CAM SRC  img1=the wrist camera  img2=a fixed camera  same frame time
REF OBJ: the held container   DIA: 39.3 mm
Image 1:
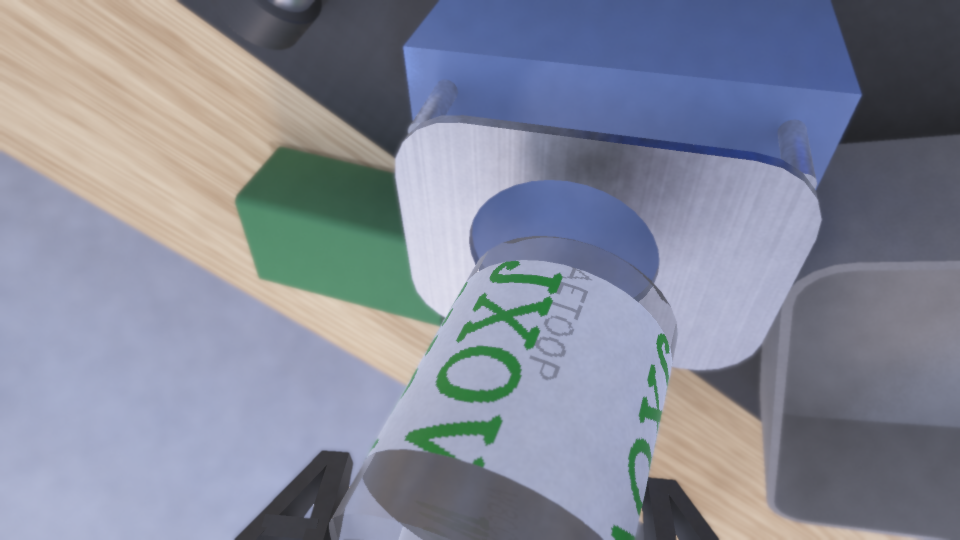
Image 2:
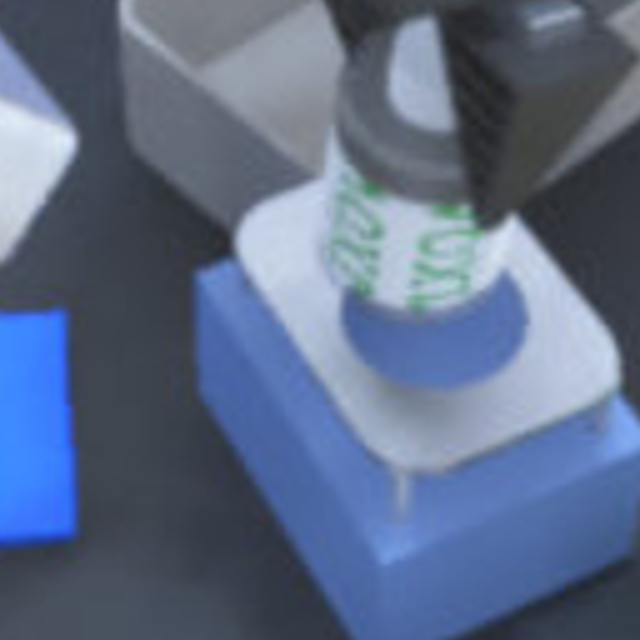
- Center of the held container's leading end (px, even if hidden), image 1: (570, 309)
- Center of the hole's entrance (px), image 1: (560, 257)
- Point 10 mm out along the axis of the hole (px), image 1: (551, 291)
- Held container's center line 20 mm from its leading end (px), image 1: (537, 397)
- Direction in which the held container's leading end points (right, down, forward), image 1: [0.37, -0.68, 0.64]
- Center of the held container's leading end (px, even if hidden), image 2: (408, 251)
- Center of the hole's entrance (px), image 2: (434, 313)
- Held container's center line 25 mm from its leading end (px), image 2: (422, 180)
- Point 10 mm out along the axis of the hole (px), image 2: (436, 283)
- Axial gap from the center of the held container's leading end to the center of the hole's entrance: 18 mm
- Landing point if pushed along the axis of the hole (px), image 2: (404, 306)
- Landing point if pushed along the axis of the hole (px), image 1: (584, 245)

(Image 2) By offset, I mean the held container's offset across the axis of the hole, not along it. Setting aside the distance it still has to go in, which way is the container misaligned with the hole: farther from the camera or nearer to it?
Farther

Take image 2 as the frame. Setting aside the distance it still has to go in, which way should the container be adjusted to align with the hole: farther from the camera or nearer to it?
Nearer

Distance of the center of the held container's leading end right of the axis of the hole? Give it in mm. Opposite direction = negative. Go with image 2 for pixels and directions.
-7

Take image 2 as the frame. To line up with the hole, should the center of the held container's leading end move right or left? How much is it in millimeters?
7 mm right

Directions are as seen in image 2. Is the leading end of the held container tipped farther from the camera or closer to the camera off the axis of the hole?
Farther

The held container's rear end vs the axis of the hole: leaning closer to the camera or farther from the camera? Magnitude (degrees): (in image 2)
5° closer

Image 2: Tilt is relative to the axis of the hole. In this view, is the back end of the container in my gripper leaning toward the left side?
No

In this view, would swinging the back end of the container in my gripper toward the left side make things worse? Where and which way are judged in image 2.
No
